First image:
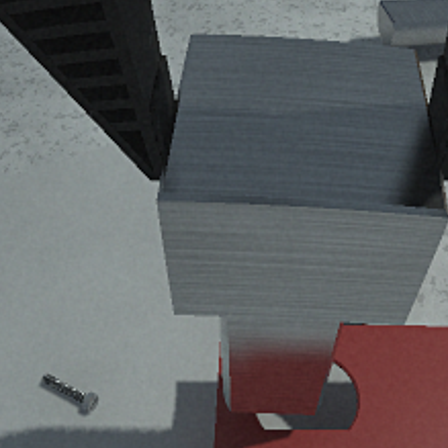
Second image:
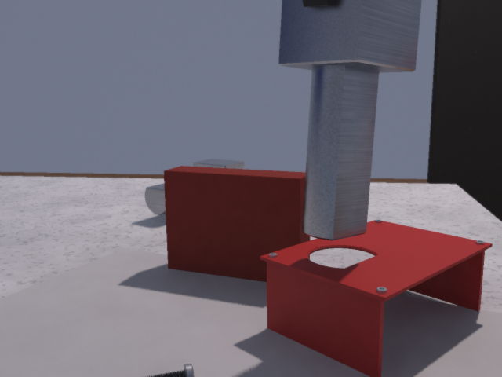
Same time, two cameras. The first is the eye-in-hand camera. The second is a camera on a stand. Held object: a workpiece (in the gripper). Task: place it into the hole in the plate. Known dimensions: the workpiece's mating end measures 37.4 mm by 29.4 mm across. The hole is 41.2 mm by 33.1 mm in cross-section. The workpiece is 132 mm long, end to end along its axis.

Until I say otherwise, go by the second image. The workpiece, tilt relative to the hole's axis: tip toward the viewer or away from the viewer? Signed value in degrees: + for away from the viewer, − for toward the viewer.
-3.6

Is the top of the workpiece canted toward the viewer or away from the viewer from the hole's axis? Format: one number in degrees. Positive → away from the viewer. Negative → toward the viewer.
3.6

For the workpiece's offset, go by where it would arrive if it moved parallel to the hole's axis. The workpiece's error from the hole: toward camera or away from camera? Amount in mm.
Toward camera, 11.8 mm.

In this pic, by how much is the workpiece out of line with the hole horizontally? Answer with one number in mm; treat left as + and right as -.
+5.1 mm

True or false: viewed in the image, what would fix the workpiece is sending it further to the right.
True

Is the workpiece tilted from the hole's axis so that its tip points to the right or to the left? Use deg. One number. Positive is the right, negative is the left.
-2.8

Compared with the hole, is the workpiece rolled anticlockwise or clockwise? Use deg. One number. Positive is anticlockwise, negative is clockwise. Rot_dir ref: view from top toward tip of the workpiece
-0.3
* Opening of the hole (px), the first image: (306, 399)
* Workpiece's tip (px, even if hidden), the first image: (273, 388)
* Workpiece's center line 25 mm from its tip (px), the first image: (276, 357)
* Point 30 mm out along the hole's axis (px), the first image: (307, 364)
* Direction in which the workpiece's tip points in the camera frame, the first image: [-0.07, 0.46, 0.89]
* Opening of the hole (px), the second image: (343, 255)
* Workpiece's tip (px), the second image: (334, 233)
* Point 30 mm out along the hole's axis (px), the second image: (344, 206)
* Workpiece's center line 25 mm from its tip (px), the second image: (337, 190)
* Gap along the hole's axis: 16.8 mm
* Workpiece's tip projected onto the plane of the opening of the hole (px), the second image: (334, 262)
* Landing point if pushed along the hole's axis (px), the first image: (274, 406)

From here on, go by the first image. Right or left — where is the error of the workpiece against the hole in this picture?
Left
